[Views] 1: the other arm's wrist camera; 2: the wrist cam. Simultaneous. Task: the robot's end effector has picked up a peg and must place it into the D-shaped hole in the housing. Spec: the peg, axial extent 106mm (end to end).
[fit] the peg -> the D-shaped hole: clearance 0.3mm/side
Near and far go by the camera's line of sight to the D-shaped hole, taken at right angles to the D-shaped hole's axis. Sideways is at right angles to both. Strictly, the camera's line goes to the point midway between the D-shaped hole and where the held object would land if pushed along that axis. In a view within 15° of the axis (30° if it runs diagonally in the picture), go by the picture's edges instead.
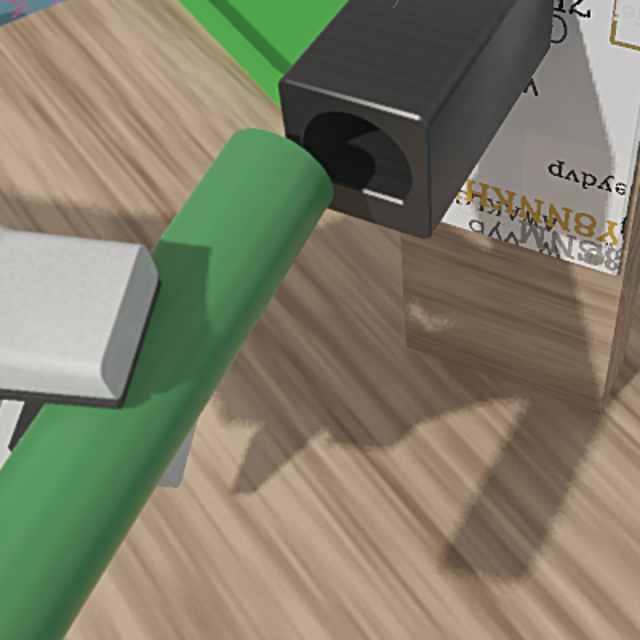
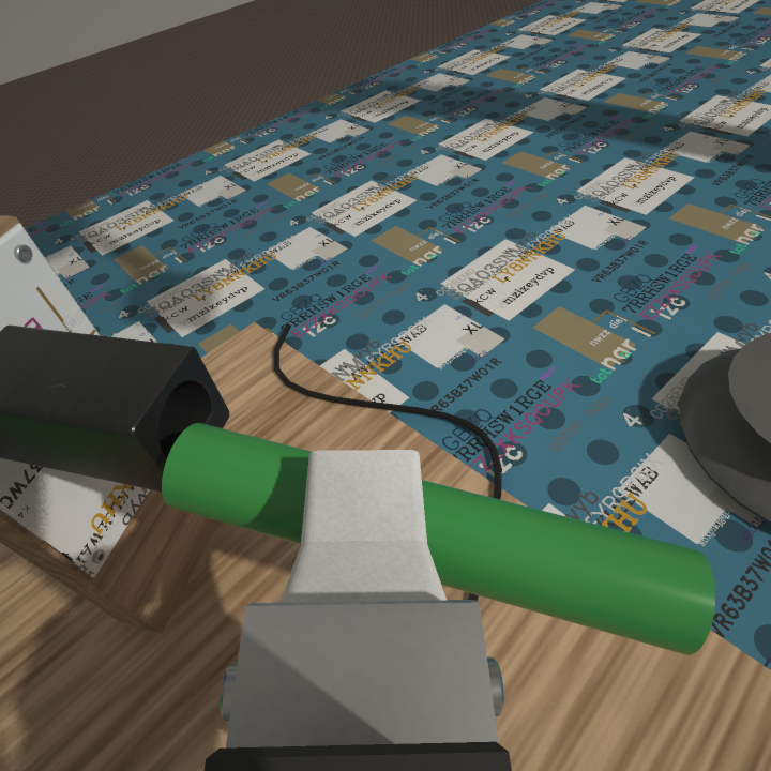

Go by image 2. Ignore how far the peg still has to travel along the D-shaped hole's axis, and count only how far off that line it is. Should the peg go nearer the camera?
No

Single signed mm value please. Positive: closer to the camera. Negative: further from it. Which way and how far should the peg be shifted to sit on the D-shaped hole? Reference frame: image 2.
-4.9

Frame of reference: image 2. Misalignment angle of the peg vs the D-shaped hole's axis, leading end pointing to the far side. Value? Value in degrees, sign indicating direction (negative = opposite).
-7

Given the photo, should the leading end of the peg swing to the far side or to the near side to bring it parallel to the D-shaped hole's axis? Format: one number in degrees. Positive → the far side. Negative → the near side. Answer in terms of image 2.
7

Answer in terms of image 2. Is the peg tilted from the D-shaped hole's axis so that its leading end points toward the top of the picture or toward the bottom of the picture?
up

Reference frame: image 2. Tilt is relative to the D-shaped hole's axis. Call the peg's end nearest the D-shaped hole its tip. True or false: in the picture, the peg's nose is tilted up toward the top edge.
True

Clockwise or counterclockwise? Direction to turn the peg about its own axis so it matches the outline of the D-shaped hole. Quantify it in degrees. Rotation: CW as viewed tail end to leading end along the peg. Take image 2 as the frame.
clockwise, 13 degrees

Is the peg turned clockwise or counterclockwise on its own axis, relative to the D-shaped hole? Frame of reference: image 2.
counterclockwise
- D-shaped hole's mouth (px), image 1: (355, 163)
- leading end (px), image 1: (280, 170)
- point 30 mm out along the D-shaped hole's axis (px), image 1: (262, 289)
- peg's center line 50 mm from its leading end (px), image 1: (113, 426)
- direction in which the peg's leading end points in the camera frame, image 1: [0.42, -0.78, 0.47]
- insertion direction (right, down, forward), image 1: [0.43, -0.69, 0.58]
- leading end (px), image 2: (188, 464)
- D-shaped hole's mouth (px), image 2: (188, 422)
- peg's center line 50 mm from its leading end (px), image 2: (404, 523)
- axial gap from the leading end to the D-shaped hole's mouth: 6.0 mm
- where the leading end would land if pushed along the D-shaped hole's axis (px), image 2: (165, 460)
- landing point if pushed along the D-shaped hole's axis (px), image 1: (298, 148)

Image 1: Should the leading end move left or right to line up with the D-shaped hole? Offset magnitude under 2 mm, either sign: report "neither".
right

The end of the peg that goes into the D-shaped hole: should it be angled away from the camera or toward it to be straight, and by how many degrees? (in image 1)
Away from the camera, 7°
